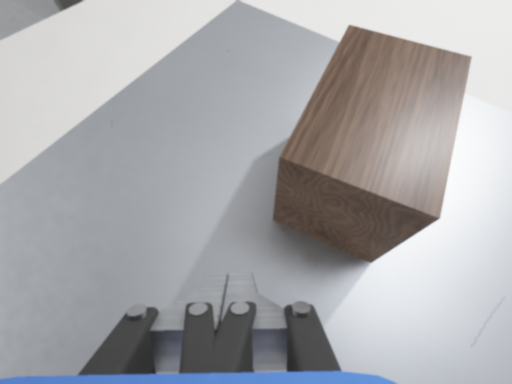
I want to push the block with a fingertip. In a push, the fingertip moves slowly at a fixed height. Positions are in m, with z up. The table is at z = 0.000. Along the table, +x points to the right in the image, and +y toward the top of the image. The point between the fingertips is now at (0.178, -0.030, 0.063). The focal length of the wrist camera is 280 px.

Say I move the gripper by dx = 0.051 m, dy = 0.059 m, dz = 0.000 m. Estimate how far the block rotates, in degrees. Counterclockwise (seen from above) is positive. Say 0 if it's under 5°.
0

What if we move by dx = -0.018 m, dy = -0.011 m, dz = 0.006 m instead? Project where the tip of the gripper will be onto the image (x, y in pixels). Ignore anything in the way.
(165, 326)

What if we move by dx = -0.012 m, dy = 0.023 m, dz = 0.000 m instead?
(198, 224)
